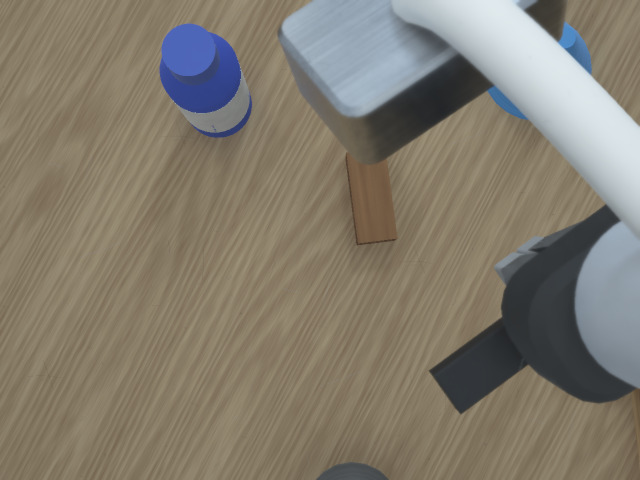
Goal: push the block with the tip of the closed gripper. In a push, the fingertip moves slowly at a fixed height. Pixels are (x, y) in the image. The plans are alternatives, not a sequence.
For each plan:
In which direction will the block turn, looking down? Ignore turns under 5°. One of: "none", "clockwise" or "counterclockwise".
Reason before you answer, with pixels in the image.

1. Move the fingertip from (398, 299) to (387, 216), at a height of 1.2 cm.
Center of mass: (370, 197)
Looking along the push, its line passes 0.9 cm right of the center of mass.
Pushing on the right turns it counterclockwise.
Answer: counterclockwise

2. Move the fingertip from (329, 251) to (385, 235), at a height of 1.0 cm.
Center of mass: (370, 197)
Looking along the push, its line passes 2.6 cm right of the center of mass.
Pushing on the right turns it counterclockwise.
Answer: counterclockwise
